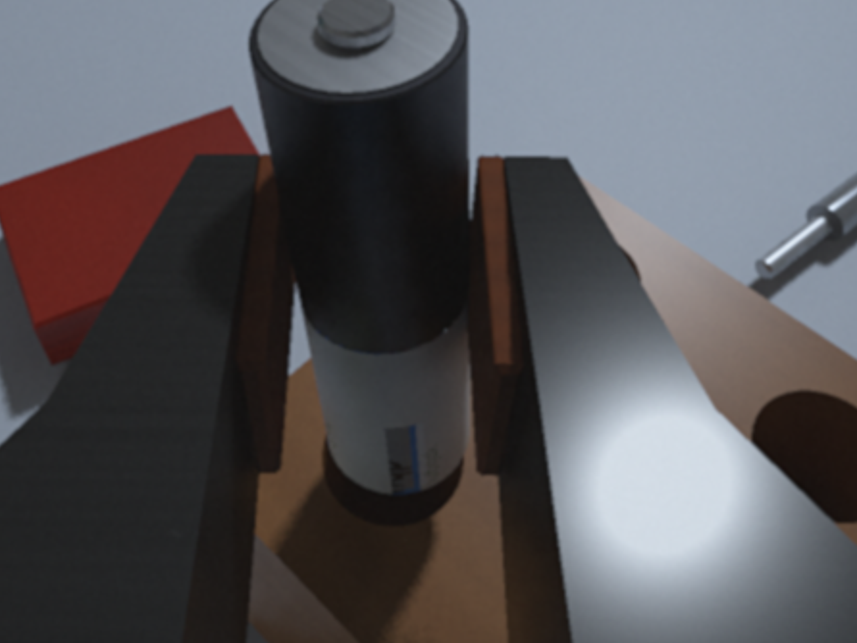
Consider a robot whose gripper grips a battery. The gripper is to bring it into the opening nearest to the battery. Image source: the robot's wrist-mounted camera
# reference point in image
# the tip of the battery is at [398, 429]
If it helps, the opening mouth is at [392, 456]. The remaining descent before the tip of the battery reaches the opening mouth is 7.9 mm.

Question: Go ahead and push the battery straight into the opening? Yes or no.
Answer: No. Tilt the battery's top 4 degrees right and 4 degrees closer to the camera, pivoting on its tip. Shift the battery 0.5 mm left and 0.7 mm farther from the camera. Then guide it straight in.
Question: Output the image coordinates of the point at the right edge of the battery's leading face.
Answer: [469, 430]
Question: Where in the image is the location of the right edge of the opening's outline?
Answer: [463, 460]
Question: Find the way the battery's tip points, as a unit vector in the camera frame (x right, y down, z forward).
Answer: [0.07, 0.69, 0.72]
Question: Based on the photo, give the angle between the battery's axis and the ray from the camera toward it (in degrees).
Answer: 30 degrees
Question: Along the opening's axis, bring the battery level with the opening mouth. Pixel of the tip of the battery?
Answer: [397, 463]
